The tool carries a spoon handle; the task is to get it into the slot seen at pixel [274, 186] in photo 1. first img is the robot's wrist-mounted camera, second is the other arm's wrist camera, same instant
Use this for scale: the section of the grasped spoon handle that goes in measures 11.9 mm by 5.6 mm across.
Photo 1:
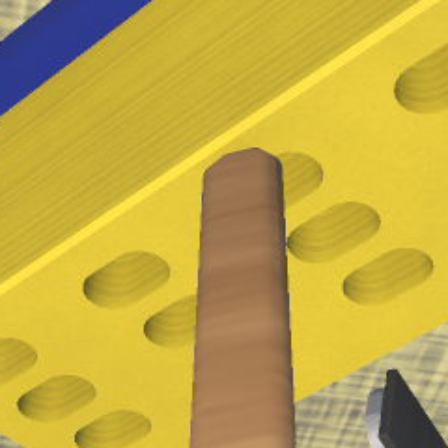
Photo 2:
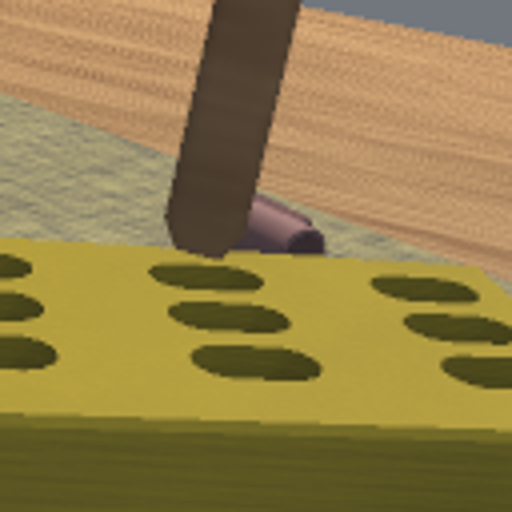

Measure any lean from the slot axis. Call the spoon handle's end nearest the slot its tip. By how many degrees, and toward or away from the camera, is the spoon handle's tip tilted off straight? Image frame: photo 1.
12 degrees, away from the camera.
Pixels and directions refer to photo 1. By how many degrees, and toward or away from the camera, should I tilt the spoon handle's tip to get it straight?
12 degrees, toward the camera.
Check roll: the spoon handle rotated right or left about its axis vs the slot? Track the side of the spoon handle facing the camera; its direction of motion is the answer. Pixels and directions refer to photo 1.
Right
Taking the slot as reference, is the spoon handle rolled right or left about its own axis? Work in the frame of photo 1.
Right
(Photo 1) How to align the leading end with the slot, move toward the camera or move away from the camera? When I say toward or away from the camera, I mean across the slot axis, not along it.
Away
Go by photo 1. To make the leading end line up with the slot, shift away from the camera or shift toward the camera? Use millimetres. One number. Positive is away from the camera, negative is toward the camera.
6.2
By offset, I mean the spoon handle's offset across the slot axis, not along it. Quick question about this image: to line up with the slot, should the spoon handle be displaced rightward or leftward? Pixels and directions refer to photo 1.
It should be displaced rightward.
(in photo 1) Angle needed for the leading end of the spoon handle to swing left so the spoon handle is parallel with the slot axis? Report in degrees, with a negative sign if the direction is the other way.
0
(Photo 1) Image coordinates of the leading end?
[242, 160]
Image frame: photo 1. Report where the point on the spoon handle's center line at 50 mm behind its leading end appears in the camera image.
[242, 383]
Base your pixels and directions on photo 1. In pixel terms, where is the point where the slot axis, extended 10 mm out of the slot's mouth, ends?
[277, 233]
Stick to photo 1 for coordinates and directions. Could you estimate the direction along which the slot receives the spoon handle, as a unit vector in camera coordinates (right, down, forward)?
[-0.01, -0.69, 0.72]
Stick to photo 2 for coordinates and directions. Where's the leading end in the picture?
[198, 253]
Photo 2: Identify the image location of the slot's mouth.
[206, 277]
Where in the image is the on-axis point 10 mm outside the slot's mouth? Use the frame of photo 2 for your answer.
[217, 208]
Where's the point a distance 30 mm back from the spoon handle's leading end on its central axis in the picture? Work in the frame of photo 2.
[247, 45]
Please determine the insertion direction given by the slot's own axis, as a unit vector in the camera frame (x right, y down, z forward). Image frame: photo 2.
[-0.13, 0.92, 0.38]
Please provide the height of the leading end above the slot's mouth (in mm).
0.6 mm
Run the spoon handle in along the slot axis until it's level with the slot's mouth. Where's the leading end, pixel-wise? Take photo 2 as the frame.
[197, 257]
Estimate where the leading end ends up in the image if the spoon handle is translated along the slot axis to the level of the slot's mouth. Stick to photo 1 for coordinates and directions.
[242, 157]
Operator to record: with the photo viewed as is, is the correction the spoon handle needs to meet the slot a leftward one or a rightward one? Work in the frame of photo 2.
Rightward
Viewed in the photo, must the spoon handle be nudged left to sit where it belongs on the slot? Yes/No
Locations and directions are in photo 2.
No
